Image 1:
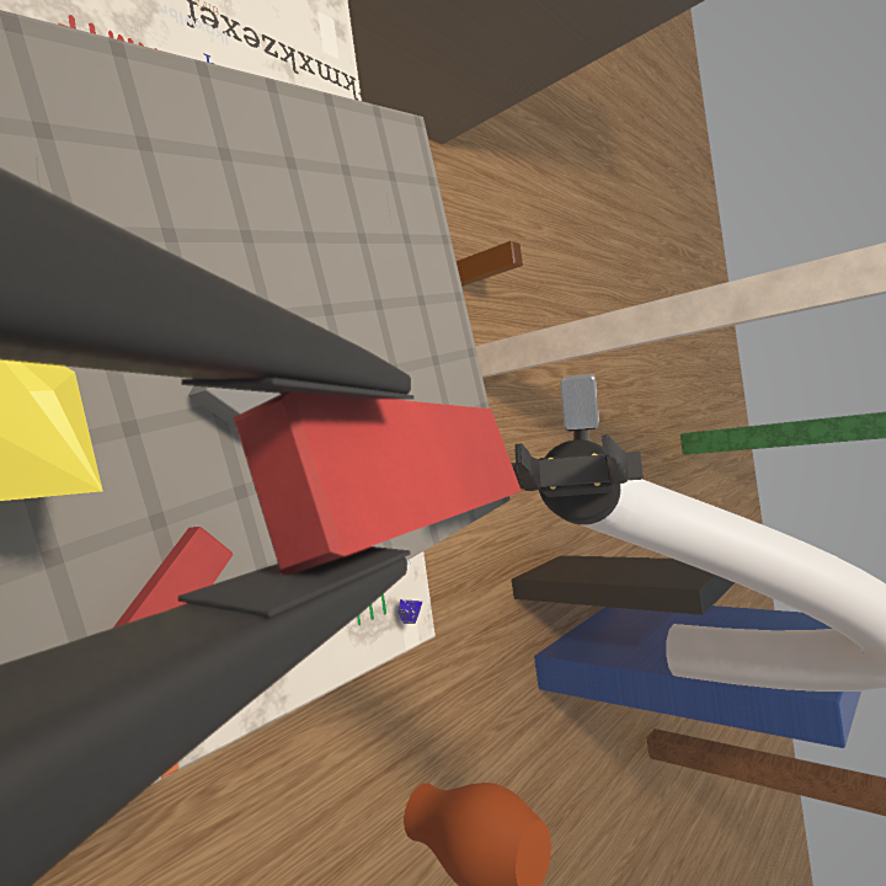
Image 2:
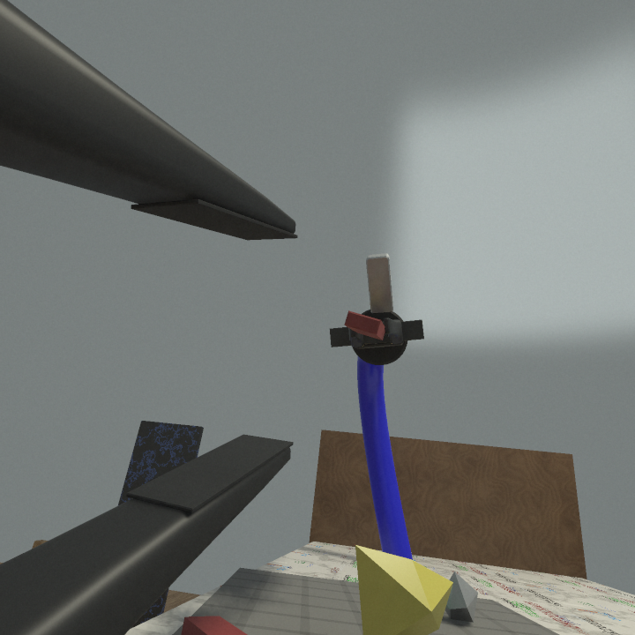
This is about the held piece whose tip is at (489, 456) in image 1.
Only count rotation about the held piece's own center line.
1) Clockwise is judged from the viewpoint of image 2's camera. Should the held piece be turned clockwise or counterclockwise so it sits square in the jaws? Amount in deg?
counterclockwise, 22°
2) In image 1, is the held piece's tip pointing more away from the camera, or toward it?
away
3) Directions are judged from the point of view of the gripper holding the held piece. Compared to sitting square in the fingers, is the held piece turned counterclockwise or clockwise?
counterclockwise
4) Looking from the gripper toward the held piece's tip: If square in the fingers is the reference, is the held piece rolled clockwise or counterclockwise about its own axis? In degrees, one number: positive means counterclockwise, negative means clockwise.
+22
